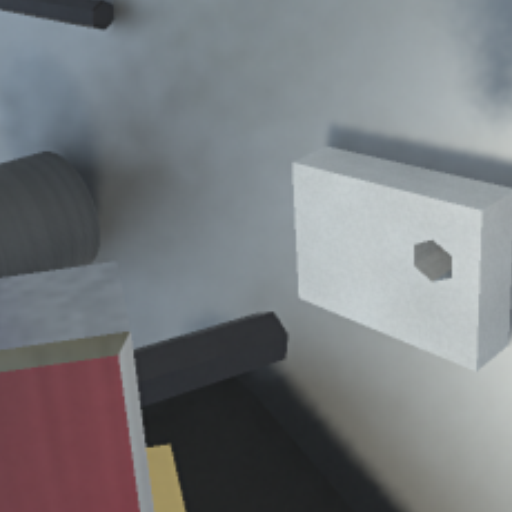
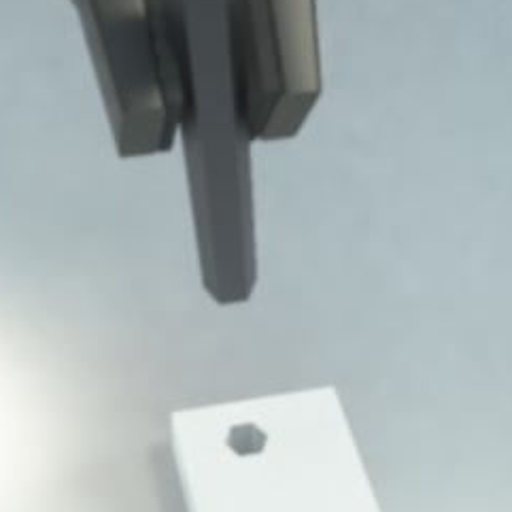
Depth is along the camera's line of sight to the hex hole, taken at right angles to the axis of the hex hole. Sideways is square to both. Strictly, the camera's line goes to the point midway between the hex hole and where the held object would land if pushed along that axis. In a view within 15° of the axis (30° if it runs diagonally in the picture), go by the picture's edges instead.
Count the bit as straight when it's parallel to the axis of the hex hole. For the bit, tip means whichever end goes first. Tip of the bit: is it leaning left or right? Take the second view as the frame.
Right.

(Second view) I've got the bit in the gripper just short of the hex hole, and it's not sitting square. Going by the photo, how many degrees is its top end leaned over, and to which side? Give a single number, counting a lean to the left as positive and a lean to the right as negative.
4°

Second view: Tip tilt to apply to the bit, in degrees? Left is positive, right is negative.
+4°

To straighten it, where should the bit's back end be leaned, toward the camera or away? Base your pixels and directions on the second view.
It should be leaned away from the camera.

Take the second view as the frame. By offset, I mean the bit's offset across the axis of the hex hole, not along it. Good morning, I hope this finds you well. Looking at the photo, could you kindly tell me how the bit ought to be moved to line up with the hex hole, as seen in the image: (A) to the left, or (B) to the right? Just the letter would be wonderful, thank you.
B

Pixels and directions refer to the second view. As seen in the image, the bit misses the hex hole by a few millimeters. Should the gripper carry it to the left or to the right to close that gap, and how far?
To the right, 4.1 mm

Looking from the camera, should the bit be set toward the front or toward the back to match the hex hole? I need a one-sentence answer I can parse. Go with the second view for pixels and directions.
It should be set toward the back.
